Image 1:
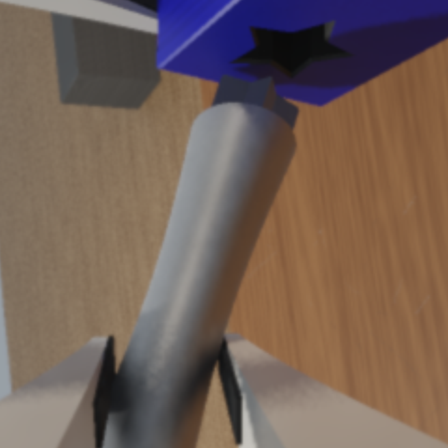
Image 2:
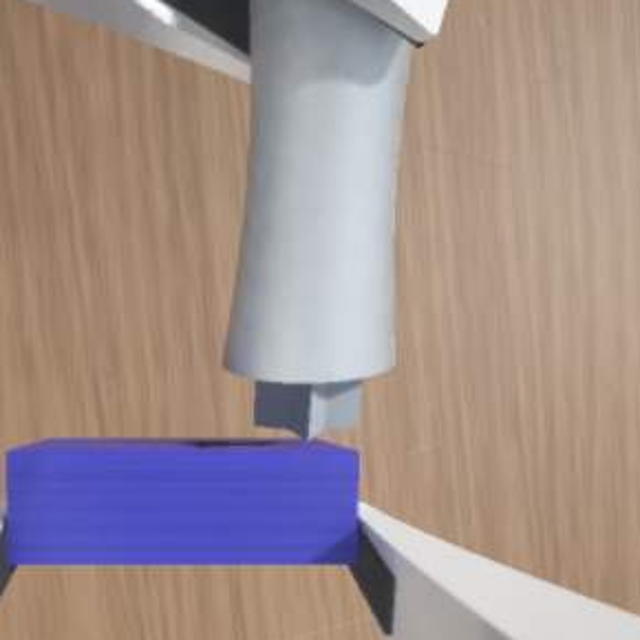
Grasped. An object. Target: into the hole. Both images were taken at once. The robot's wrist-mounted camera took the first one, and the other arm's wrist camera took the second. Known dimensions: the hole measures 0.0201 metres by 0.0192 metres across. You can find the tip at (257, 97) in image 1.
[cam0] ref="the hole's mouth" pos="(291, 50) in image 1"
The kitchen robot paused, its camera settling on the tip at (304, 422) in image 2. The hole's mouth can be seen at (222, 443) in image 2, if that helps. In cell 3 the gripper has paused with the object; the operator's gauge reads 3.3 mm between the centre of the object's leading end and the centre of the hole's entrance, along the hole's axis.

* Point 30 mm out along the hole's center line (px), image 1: (290, 221)
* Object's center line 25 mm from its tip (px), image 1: (218, 215)
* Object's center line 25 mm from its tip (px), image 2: (316, 258)
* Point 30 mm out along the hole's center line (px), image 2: (223, 244)
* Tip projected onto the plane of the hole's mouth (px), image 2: (303, 443)
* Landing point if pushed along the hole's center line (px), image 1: (257, 79)
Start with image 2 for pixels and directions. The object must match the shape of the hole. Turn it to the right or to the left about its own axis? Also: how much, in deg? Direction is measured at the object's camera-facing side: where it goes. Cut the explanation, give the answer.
15 deg left
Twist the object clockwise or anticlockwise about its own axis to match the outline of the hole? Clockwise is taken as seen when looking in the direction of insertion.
Clockwise
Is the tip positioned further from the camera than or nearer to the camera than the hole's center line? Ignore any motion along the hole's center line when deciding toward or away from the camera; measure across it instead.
Further
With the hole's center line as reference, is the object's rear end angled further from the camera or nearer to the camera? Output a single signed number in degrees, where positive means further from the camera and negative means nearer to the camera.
-19
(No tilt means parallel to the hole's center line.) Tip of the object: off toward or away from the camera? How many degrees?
Away, 19°
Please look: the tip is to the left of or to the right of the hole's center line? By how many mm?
13 mm right
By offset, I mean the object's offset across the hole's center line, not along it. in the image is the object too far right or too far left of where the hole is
too far right
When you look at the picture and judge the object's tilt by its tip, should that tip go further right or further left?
The tip should go further right.
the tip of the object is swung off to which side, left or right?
left
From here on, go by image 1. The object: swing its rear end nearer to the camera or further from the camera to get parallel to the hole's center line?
Further
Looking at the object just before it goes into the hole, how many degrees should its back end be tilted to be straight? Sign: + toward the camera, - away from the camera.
-11°
